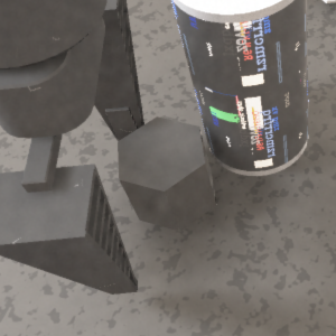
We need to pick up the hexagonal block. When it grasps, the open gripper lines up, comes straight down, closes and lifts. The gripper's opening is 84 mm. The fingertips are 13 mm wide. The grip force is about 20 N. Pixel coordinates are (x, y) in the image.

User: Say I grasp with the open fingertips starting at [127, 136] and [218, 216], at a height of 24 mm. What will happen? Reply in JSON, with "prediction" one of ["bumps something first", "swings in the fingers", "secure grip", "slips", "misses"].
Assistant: {"prediction": "secure grip"}
